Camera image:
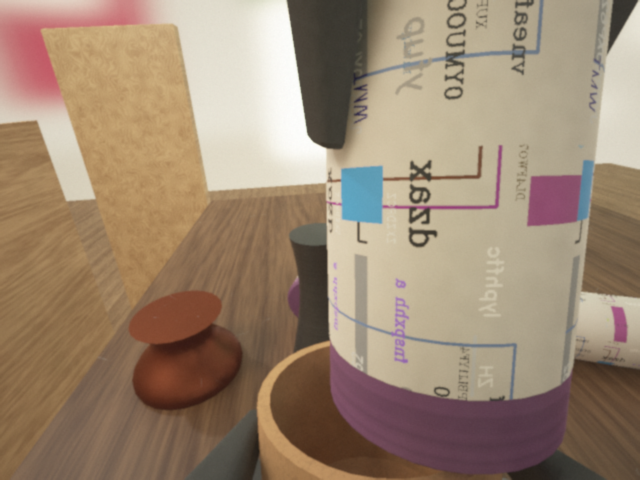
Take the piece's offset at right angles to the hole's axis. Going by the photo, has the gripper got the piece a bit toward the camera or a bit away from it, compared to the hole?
A bit toward the camera, 3.2 mm.

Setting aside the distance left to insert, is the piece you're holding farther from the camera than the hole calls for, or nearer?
Nearer

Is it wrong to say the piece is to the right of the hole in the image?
No

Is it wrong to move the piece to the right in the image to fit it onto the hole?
Yes
